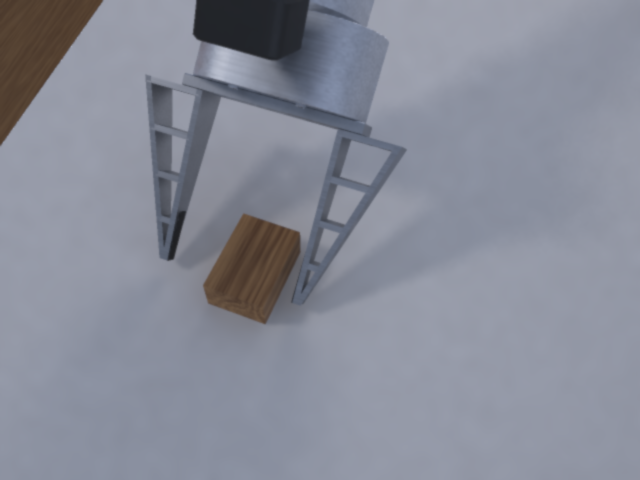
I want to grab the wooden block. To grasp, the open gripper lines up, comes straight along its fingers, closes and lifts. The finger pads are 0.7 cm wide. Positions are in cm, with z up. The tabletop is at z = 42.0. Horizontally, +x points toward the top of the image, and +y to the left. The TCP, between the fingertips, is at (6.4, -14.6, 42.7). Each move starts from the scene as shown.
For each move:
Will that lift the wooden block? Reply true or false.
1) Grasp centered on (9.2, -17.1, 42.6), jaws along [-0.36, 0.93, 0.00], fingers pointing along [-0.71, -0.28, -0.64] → false
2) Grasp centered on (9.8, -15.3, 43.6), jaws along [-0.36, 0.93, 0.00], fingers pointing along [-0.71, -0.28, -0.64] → false
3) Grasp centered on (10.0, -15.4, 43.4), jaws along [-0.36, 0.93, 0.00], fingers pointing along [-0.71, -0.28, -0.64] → false
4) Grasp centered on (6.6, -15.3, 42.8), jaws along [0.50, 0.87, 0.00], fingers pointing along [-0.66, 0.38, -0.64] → true
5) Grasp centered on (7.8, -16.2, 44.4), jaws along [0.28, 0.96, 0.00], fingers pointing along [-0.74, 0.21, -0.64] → false
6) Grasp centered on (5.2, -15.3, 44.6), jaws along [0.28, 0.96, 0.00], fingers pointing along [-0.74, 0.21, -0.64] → false
